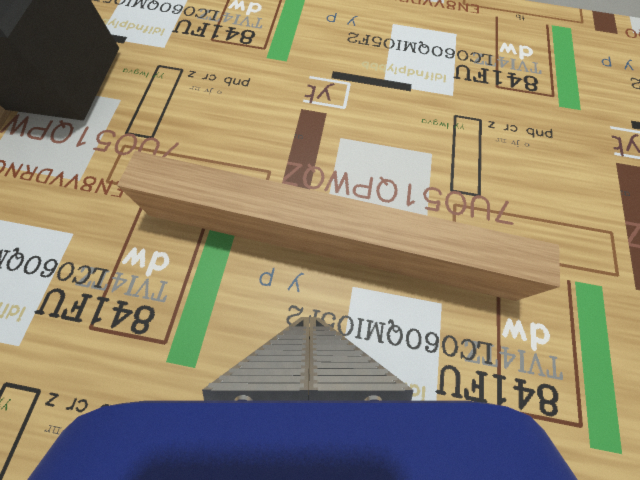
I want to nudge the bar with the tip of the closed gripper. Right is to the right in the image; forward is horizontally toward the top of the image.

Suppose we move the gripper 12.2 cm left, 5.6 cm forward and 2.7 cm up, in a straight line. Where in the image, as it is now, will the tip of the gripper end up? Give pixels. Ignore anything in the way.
(8, 174)

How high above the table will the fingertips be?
3.6 cm

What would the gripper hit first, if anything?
Nothing

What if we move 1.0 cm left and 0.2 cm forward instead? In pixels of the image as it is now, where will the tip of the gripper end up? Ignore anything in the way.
(286, 323)
